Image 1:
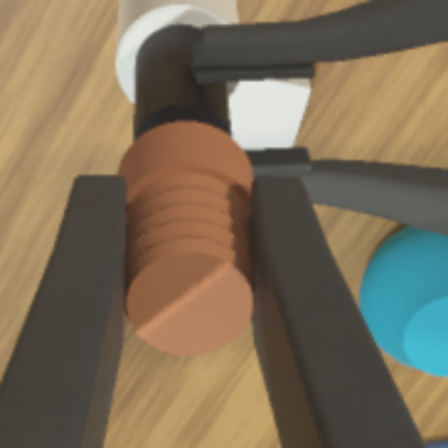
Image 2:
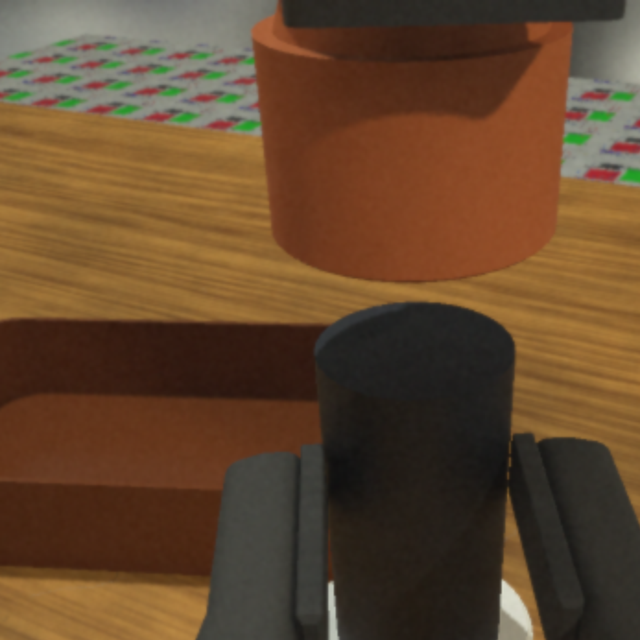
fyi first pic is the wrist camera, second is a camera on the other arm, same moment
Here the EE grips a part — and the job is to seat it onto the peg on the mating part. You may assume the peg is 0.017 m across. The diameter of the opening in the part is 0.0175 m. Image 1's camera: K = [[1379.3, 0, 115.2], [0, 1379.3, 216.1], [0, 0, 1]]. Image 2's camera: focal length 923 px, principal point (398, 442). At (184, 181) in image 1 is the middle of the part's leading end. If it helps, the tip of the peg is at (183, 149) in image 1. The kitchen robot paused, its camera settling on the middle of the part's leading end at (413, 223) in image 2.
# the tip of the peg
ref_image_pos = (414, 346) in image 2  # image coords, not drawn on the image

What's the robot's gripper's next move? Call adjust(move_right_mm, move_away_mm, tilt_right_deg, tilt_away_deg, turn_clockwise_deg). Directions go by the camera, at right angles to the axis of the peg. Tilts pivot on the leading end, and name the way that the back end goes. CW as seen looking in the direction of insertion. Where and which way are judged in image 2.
adjust(0.0, 0.0, 0, 0, 0)
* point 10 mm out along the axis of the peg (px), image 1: (184, 178)
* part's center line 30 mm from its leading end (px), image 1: (188, 285)
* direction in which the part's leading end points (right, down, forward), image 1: [0.02, -0.52, 0.86]
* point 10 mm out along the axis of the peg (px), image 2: (413, 234)
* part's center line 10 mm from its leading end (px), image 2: (412, 89)
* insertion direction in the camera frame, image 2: [0.02, 0.82, 0.57]
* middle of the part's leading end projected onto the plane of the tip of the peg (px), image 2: (414, 346)
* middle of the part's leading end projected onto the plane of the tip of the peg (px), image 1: (183, 149)

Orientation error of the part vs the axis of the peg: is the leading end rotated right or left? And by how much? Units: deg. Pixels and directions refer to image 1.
0.0°
